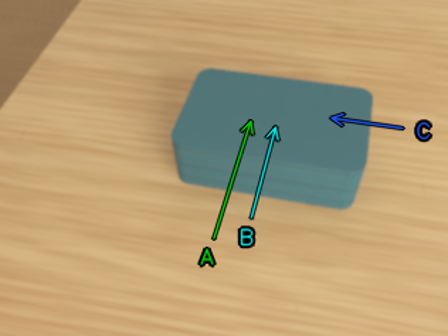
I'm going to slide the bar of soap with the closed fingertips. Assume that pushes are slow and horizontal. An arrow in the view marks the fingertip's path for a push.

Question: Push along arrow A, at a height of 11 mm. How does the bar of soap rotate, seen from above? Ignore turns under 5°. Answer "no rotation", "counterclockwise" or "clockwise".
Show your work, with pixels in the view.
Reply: The push goes from (213, 238) to (250, 121).
In the view, it goes mostly up.
The center of mass is at (273, 135).
The push's line passes left of the center of mass.
Pushing up, left of the center of mass, turns it clockwise.
Answer: clockwise
